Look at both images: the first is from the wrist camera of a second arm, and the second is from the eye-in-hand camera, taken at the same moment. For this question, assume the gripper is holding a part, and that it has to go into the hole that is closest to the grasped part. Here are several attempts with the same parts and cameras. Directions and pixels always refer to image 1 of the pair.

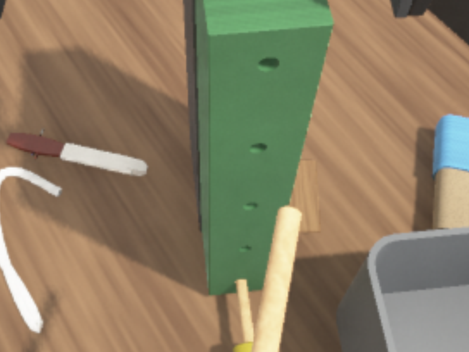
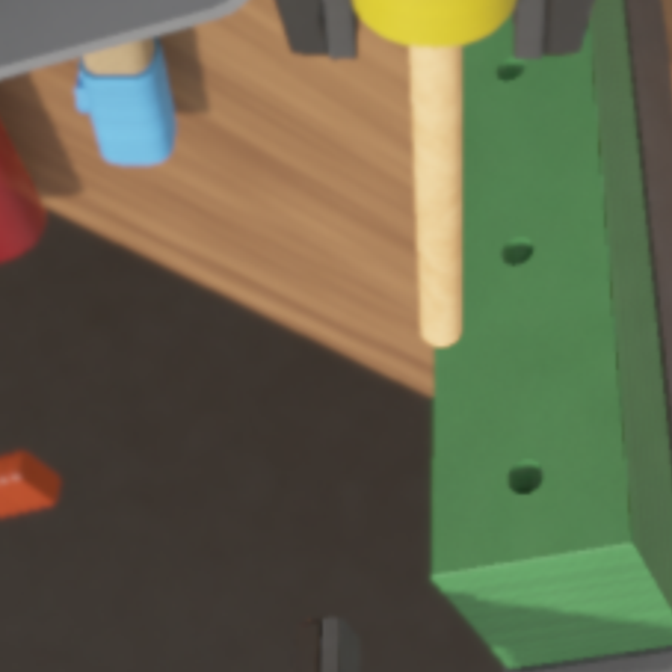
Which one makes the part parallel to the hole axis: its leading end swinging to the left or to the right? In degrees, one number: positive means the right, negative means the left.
-19
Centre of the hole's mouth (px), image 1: [268, 64]

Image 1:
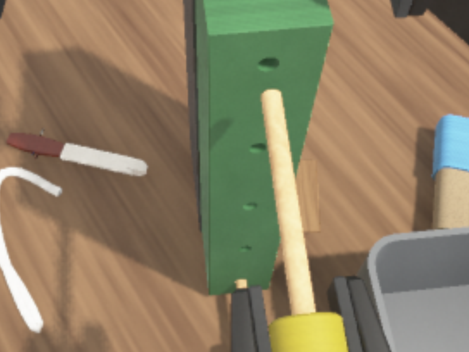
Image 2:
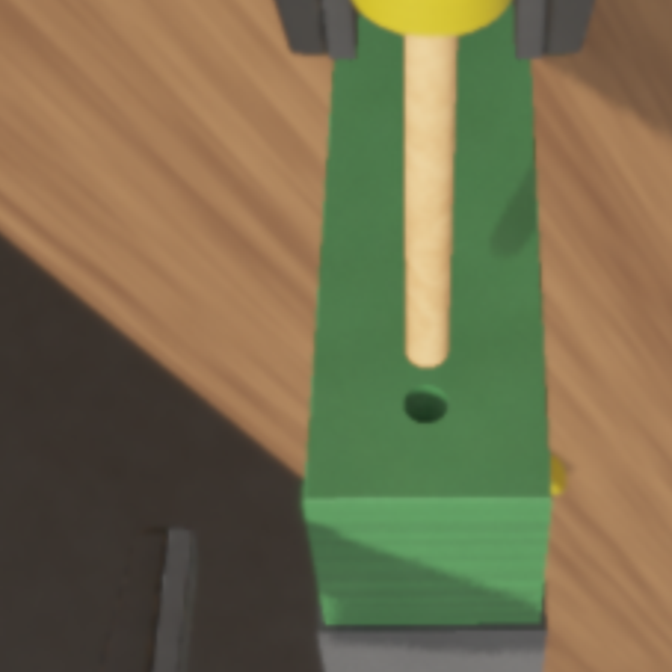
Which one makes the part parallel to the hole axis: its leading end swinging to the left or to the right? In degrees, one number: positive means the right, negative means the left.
-2
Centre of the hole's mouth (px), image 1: [268, 64]

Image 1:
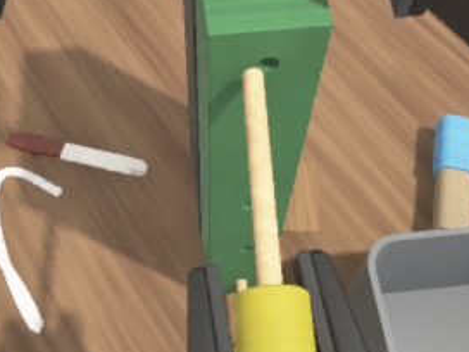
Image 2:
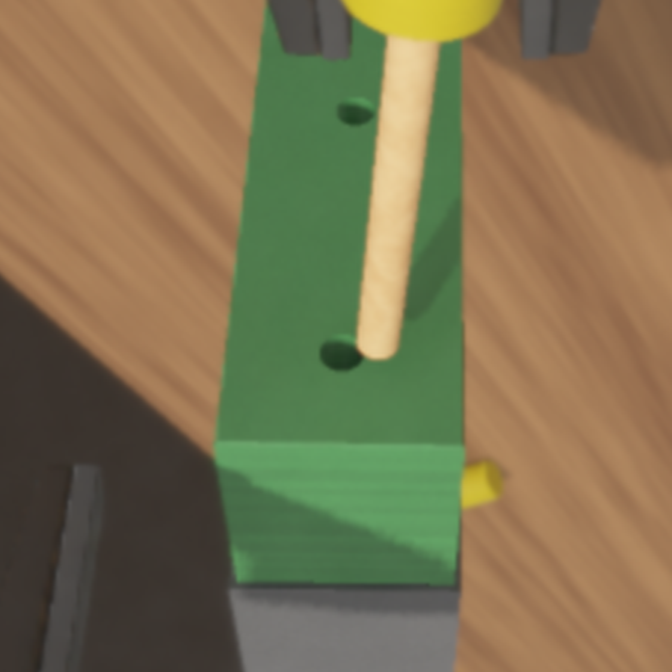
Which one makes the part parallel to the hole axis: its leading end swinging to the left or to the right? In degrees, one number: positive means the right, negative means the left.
-5
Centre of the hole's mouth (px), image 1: [268, 64]
